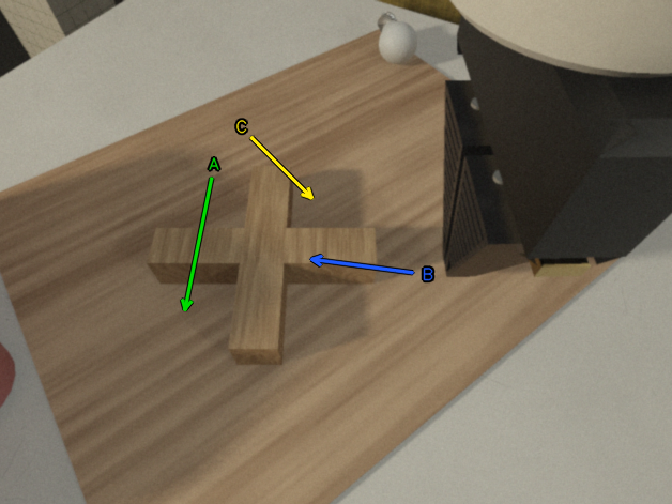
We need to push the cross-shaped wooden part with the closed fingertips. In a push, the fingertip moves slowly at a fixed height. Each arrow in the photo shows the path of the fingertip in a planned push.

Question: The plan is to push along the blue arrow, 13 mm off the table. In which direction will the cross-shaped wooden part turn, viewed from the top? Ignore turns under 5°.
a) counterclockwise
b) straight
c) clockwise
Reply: b
